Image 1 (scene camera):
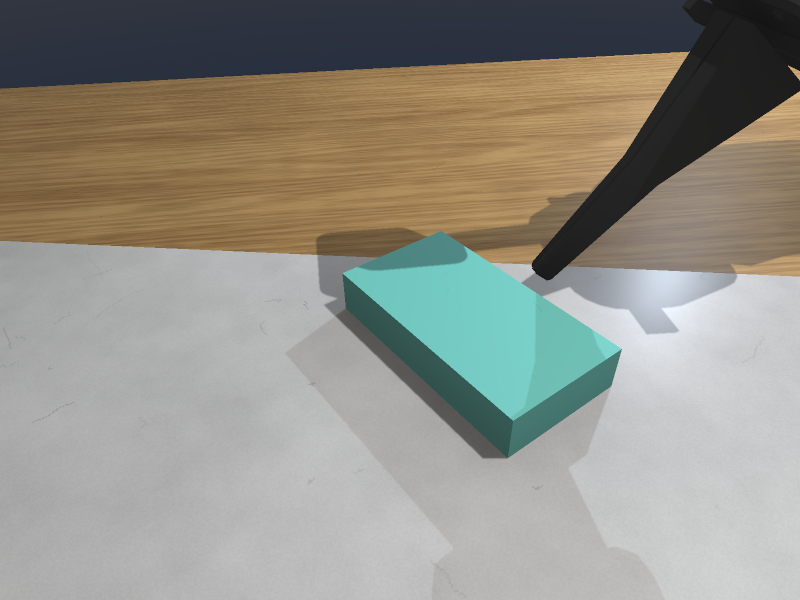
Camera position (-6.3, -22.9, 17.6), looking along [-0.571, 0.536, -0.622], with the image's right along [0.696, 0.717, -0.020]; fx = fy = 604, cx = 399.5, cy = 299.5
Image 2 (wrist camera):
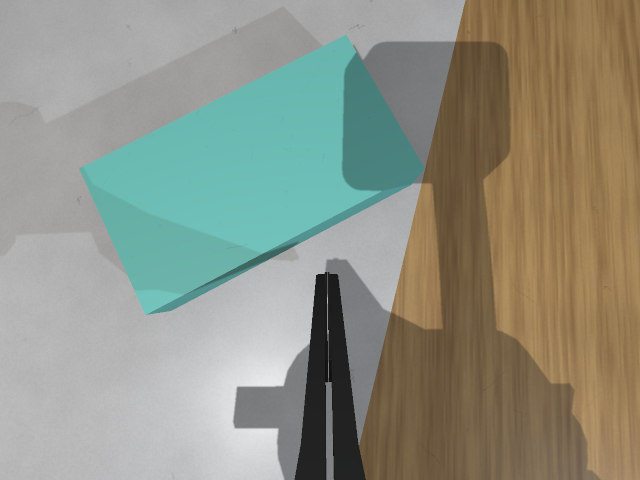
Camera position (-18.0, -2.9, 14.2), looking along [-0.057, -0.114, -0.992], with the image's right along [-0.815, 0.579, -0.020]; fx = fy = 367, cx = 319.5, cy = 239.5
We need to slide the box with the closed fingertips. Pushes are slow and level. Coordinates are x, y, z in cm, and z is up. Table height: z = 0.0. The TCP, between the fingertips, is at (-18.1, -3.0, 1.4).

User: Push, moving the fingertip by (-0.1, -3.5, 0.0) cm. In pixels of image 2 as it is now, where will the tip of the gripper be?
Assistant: (273, 200)

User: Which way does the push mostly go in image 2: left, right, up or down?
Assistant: up

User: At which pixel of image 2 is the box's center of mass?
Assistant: (255, 177)

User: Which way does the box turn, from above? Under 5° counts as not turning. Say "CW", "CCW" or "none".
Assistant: none

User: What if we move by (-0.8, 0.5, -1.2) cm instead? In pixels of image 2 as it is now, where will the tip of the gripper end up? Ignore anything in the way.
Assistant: (352, 281)
